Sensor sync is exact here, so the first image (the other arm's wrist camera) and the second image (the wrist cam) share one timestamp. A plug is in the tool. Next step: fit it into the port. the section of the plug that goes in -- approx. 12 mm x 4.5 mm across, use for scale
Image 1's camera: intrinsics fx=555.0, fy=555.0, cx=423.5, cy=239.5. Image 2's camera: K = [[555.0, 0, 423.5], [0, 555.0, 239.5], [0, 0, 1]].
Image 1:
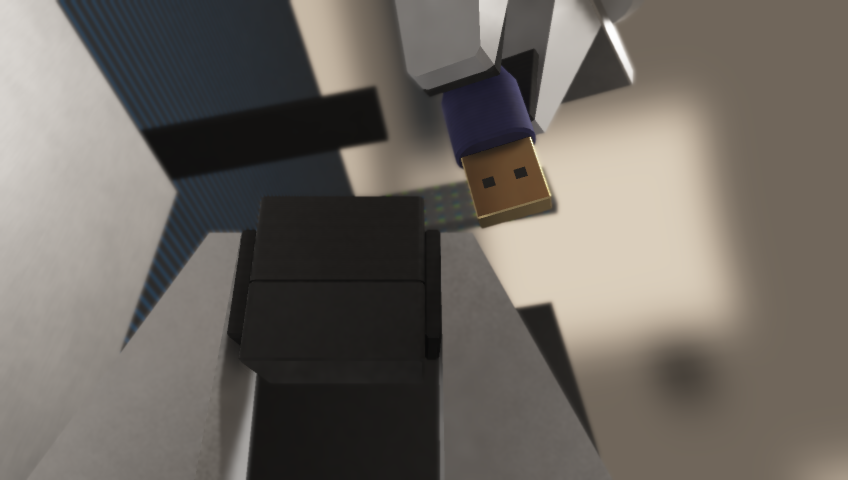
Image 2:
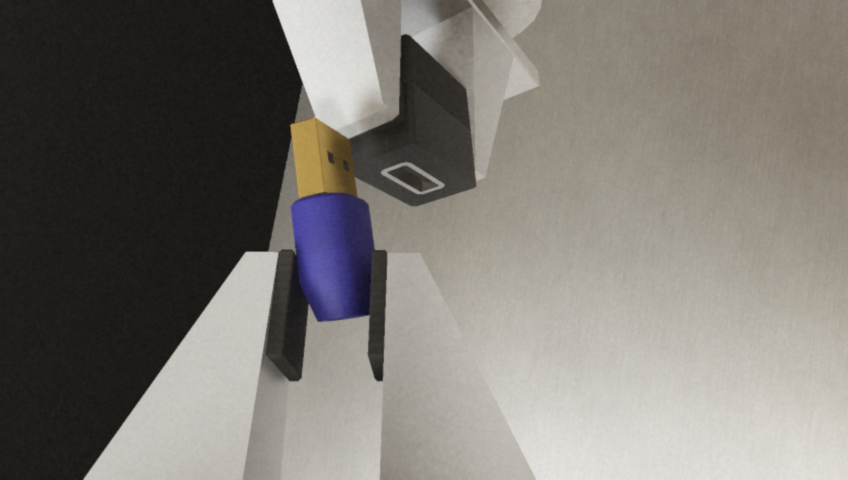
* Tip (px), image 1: [515, 214]
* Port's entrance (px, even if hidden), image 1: [348, 221]
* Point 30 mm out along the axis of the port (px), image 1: [358, 73]
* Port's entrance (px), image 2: [413, 179]
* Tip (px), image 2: [321, 131]
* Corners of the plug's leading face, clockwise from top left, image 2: [289, 123], [315, 116], [350, 138], [326, 144]
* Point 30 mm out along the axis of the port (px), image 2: [423, 327]
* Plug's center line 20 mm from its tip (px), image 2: [336, 253]
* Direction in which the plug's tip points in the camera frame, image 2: [-0.15, -0.98, 0.16]
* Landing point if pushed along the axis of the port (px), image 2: [321, 124]
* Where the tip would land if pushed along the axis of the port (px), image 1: [515, 221]
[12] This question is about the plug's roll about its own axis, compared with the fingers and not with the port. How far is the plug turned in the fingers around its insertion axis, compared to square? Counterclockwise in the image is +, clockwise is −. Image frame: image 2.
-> 19.0°
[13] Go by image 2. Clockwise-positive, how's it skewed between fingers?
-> -19.0°
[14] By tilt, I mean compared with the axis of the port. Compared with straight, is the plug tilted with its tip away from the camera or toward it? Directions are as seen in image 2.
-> It's tilted with its tip toward the camera.
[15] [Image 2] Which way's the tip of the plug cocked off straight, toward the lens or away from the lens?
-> Toward
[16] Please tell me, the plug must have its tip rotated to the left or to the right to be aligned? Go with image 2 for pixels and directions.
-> To the right.
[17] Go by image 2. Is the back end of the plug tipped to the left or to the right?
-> right
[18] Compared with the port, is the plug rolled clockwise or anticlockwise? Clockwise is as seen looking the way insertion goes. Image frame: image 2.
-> Clockwise
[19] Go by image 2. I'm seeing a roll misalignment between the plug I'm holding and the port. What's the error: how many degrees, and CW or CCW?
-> 14.0° CW
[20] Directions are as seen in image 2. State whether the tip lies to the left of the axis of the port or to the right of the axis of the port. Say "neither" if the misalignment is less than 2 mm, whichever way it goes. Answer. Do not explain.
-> Left
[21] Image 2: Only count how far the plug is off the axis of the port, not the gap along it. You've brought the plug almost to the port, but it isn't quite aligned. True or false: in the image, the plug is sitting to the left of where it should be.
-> True
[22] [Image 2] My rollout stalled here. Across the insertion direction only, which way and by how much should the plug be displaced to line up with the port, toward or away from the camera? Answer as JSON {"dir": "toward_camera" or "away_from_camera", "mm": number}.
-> {"dir": "away_from_camera", "mm": 21.2}
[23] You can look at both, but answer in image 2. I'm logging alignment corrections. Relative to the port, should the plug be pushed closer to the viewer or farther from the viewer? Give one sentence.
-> It should be pushed farther from the viewer.
